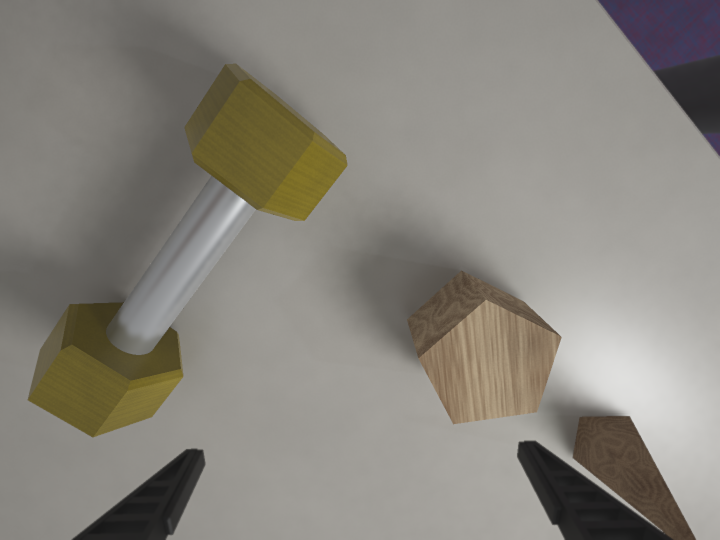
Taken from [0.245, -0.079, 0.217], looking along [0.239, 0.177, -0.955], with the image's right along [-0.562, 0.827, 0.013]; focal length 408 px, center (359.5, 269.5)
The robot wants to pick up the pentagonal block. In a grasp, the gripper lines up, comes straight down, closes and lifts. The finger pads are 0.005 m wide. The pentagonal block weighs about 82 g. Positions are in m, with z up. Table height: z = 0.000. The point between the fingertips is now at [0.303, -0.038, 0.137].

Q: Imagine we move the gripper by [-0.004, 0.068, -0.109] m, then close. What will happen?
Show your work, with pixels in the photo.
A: Open fingertips: [397, 357] and [540, 354]
Their height above the table: 0.028 m
Way in: clear.
The fingers overlap it by 0.017 m from their tips.
Width at the pads: 0.060 m
Once gripped, the pads press on it about 20° from head-on.
Weight: about 82 g
Center of mass: [477, 346], 0.004 m horizontally from the middle of where it's gripped
The pads can hold that.
Answer: It's held firmly, and lifts cleanly.

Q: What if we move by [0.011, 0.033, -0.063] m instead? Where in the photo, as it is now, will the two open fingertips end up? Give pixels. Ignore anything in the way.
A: [318, 398] and [501, 394]

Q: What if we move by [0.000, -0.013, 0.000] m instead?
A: [153, 430] and [473, 422]

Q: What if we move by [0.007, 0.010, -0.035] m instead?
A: [260, 406] and [486, 401]

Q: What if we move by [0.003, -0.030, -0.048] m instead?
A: [171, 319] and [391, 314]

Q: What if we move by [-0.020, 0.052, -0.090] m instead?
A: [395, 334] and [557, 330]

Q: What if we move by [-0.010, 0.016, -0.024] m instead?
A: [297, 399] and [548, 393]

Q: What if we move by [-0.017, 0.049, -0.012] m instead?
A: [405, 463] and [672, 456]
